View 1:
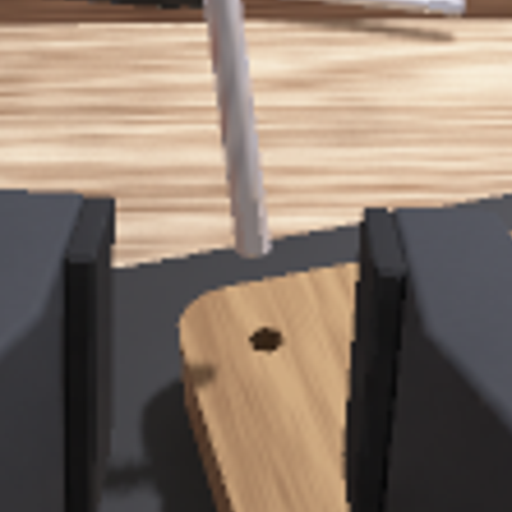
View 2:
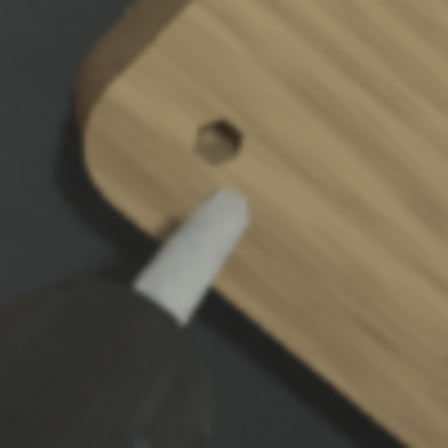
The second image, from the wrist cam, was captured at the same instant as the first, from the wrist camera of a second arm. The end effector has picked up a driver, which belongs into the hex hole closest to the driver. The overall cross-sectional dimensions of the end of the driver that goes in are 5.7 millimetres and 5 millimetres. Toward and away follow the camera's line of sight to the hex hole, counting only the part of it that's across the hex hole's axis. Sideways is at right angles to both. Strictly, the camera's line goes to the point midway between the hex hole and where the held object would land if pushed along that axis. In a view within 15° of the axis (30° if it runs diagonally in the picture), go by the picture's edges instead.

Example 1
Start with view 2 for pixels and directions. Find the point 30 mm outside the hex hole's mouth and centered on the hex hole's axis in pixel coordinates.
[255, 246]
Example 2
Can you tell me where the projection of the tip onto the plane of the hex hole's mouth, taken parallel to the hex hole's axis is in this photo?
[203, 145]
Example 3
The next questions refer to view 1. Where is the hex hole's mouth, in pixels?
[266, 340]
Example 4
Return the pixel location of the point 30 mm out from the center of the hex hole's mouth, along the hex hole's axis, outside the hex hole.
[263, 207]
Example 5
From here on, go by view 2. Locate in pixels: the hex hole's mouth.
[218, 142]
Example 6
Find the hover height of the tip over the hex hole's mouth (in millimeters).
20 mm
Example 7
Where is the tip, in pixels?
[225, 211]
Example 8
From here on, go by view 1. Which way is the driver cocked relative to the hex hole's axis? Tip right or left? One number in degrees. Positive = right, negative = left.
+5
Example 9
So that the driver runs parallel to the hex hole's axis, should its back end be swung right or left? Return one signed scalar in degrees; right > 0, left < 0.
+5
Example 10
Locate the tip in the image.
[254, 252]
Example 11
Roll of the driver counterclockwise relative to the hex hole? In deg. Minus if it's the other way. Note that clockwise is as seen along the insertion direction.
+23
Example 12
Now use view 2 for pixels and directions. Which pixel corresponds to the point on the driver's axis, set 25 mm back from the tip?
[193, 255]
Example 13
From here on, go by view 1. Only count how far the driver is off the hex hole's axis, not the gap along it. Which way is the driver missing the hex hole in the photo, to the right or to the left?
It's missing it to the left.
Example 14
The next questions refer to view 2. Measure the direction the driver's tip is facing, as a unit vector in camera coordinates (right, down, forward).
[0.31, -0.10, 0.95]
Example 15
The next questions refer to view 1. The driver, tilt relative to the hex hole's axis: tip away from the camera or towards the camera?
Towards
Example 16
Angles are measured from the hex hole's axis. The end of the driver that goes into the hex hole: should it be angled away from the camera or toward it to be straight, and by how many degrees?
Away from the camera, 20°
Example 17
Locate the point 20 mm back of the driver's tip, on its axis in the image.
[239, 137]
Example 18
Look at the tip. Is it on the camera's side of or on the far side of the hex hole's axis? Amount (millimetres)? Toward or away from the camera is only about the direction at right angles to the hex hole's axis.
Far side, 1 mm
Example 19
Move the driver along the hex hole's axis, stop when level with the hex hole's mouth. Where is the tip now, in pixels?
[256, 337]
